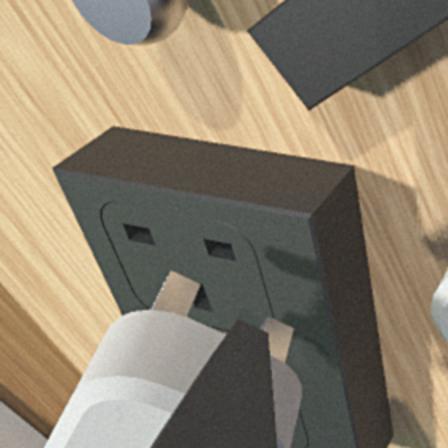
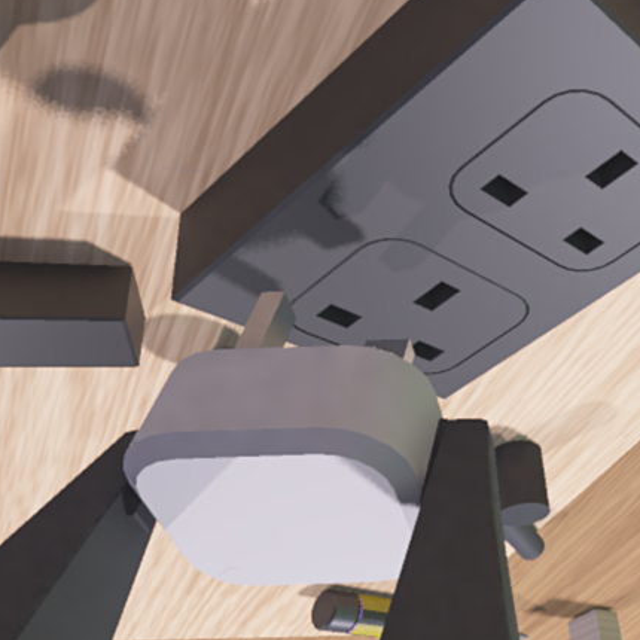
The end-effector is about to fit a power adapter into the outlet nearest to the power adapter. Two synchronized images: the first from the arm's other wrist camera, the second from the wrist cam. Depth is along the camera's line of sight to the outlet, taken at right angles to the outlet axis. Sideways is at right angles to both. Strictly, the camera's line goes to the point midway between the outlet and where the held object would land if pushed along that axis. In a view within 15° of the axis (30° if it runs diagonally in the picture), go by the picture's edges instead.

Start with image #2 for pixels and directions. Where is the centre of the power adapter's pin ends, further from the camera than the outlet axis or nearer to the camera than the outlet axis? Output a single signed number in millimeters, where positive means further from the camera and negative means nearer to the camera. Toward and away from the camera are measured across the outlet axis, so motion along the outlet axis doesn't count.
-11.1
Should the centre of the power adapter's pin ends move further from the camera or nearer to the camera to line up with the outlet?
Further
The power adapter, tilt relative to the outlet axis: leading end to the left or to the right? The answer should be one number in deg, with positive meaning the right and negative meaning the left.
+14
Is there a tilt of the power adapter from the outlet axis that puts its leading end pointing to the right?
Yes
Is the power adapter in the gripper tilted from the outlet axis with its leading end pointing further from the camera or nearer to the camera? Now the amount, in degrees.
Further, 11°
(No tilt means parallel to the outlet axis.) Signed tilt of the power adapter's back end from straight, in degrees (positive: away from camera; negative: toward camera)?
-11°
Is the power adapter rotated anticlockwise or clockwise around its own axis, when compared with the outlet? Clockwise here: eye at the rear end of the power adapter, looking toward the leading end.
Clockwise
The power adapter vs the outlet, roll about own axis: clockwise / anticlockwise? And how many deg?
Clockwise, 37°
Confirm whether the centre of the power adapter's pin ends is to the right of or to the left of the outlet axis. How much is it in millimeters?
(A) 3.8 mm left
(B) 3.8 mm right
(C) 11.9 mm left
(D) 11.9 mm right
C
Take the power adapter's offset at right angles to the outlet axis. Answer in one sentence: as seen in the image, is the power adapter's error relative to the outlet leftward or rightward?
Its error is leftward.
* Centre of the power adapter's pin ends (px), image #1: x=214, y=330
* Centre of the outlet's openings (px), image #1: x=190, y=273
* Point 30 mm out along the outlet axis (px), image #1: x=112, y=353
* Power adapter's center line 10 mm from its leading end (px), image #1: x=203, y=360
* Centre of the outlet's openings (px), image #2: x=412, y=313
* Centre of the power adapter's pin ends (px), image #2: x=351, y=346
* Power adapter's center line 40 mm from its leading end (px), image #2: x=287, y=521
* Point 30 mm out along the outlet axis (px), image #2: x=420, y=436
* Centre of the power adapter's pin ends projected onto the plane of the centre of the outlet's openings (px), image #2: x=349, y=281
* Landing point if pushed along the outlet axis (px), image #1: x=250, y=288
